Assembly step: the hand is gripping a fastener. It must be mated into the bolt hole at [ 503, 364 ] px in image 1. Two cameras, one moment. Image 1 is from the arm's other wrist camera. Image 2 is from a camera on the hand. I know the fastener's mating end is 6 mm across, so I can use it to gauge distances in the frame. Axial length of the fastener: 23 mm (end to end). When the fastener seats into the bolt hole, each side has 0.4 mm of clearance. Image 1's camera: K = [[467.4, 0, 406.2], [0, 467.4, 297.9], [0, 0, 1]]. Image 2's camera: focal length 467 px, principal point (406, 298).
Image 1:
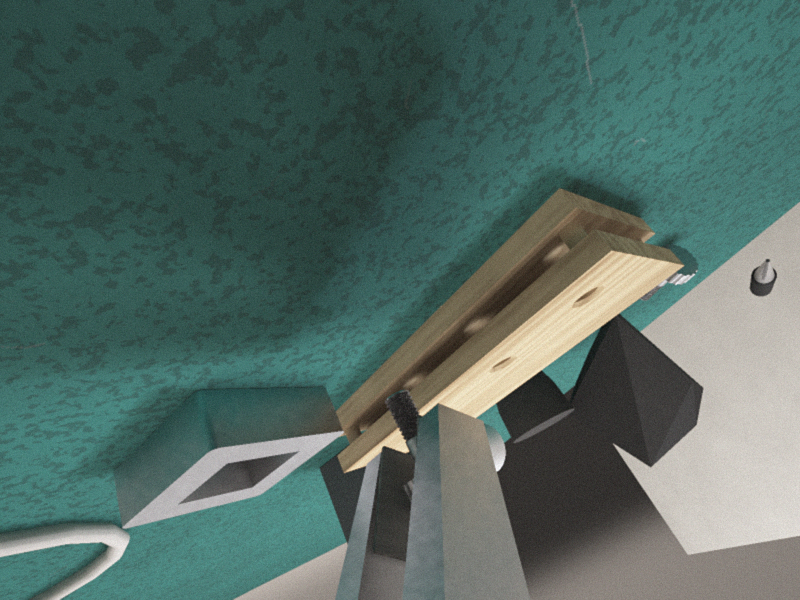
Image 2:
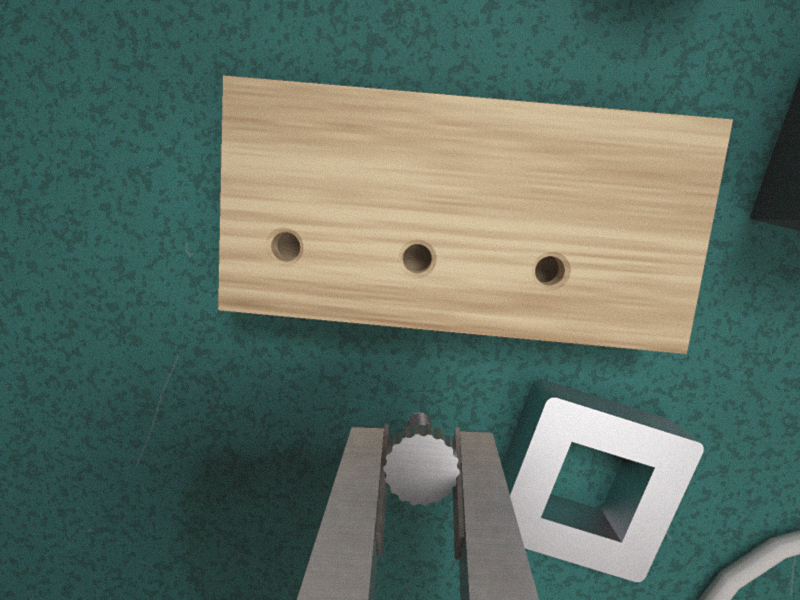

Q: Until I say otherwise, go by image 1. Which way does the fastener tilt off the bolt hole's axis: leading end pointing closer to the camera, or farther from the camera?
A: closer
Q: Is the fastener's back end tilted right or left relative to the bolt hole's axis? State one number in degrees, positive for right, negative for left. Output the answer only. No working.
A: 1
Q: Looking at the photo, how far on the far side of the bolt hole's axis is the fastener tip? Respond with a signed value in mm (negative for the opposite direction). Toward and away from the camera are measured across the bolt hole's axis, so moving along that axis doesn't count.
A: -28.4
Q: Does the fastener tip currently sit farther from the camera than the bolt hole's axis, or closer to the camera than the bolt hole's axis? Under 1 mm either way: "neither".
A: closer
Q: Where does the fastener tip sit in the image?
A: (396, 395)
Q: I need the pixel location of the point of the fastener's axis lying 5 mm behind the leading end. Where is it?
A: (406, 415)
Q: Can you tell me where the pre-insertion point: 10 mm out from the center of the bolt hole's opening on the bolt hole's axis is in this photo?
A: (522, 396)
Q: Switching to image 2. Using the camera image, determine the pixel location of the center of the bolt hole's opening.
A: (417, 259)
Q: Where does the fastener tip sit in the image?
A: (419, 423)
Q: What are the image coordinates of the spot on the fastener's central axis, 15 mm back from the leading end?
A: (420, 451)
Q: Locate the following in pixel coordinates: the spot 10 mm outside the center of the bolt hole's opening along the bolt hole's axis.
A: (416, 263)
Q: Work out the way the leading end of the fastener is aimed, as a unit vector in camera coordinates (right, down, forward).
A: [0.01, -0.12, 0.99]
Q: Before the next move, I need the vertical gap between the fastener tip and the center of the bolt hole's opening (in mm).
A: 1.4
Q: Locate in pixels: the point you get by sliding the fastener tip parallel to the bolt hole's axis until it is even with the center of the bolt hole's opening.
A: (419, 421)
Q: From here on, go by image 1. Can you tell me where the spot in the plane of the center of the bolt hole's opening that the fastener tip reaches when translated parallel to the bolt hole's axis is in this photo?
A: (393, 390)
